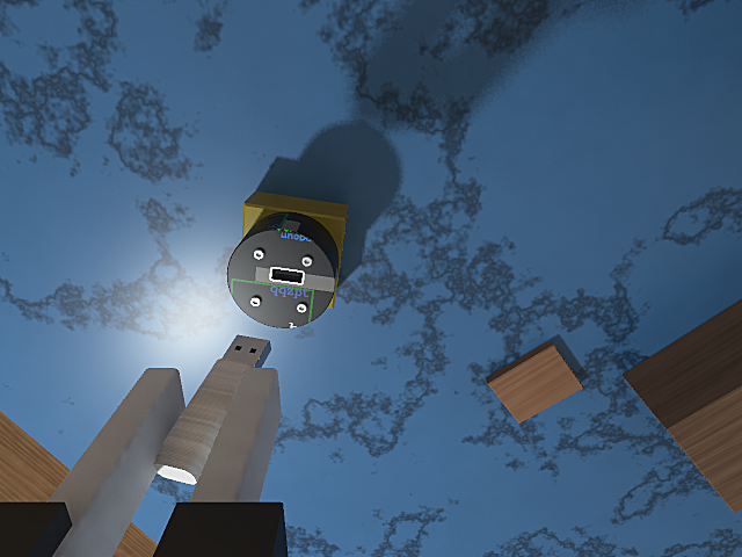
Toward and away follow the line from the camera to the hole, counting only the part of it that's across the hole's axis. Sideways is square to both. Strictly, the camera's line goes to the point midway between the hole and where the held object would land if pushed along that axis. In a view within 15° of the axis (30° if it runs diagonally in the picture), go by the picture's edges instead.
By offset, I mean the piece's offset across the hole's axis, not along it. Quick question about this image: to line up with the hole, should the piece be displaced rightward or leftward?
It should be displaced rightward.

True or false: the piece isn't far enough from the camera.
False

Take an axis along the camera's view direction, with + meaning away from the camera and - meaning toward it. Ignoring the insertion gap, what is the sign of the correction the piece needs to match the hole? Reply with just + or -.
-

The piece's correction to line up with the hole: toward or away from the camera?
Toward

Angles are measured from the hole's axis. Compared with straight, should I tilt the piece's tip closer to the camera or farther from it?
Farther from the camera.

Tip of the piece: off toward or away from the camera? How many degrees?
Toward, 20.9°

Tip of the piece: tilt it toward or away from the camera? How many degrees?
Away, 20.9°

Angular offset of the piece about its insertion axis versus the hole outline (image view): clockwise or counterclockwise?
counterclockwise

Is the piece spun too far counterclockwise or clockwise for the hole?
Counterclockwise

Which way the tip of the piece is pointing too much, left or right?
It points too much to the right.

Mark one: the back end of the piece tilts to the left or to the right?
left
